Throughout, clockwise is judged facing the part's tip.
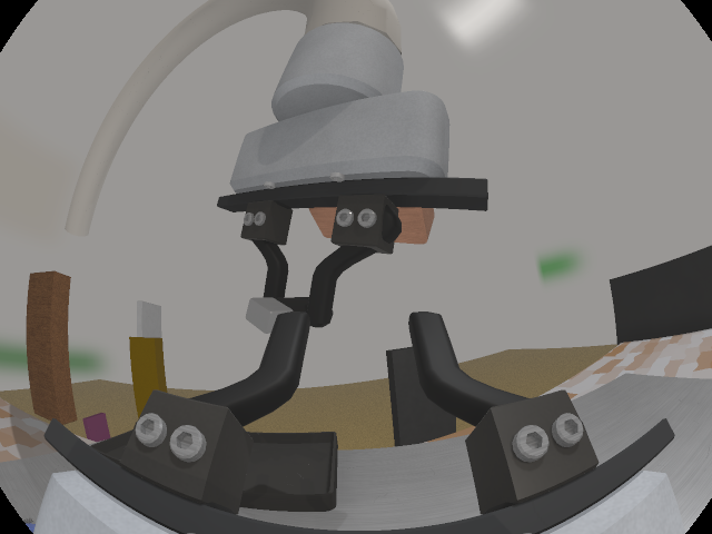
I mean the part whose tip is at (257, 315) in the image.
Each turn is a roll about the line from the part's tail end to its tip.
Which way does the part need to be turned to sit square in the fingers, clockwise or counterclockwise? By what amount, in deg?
Counterclockwise, 14°
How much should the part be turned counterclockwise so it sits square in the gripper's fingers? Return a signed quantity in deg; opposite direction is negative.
14
